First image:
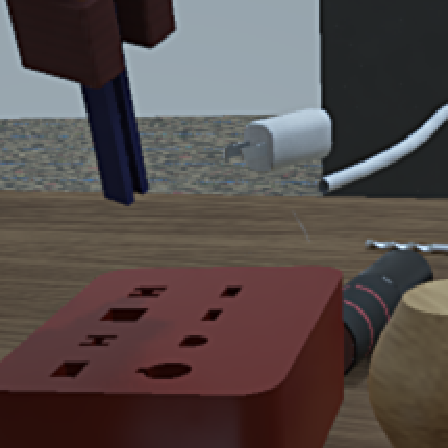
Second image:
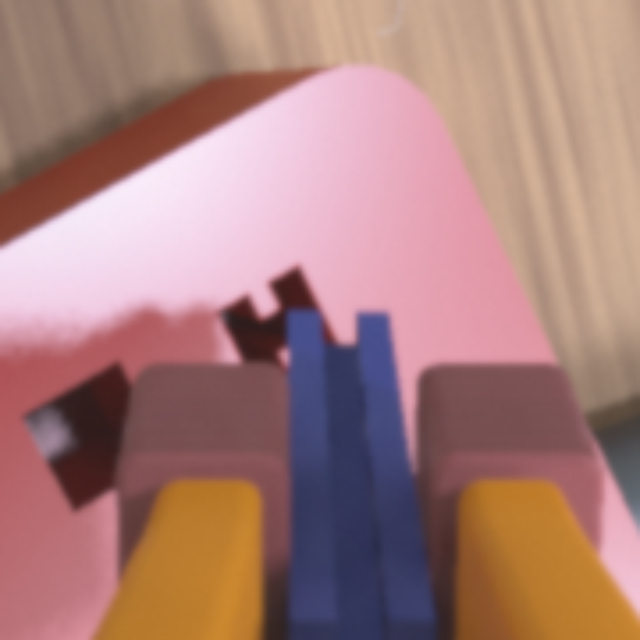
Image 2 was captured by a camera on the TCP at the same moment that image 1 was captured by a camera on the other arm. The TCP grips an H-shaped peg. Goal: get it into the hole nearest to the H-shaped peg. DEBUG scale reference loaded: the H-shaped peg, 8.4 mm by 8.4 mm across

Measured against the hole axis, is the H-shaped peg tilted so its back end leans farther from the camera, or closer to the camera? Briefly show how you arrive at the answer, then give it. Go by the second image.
Leading end at (338, 359)
50 mm back along its center line: (354, 590)
If it were straight, that would be at (600, 432)
The difference has a component of 173.1 px closer to the camera
At about 14.17 px/mm, that's 173.1 / 14.17 = 12.2 mm
Its back end leans asin(12.2 / 50) = 14° that way, so its leading end points farther from the camera
Final answer: Closer

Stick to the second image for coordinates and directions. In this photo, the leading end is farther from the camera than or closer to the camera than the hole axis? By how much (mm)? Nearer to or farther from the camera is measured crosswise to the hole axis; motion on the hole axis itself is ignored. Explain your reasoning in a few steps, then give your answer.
The second image: leading end at (338, 359), hole at (279, 330)
The first image: leading end at (126, 193), hole at (146, 292)
Let g be the gap along the axis, d the offset away from the second image's camera, and s the offset downward in the second image
s ≈ 1.1 mm
In the second image it looks 5.4 mm out along the axis: 0.33 g + 0.95 d - 0.01 s = 5.4
In the first image it looks 25.5 mm out along the axis: 0.96 g + 0.13 d - 0.24 s = 25.5
Solving: g = 27.4 mm, d = -3.8 mm
Final answer: 3.8 mm closer

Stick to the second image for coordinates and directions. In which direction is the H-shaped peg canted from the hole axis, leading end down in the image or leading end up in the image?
Up

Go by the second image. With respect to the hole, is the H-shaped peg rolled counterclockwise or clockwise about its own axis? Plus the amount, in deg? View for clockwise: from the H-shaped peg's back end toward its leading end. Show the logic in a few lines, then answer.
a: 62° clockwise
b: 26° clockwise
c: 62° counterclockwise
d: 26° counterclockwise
Across its leading end, its midline runs from (288, 359) to (388, 359)
Matched to the hole, that would run from (292, 380) to (383, 338)
So it's rolled about 26° clockwise
Final answer: b
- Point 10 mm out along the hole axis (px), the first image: (143, 255)
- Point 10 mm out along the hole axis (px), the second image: (314, 339)
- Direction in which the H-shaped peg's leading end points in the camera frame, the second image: [0.00, -0.31, 0.95]
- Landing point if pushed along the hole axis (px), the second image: (240, 332)
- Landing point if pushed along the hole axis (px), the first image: (136, 295)

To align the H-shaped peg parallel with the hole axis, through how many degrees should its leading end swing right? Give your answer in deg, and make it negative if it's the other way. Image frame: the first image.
-5
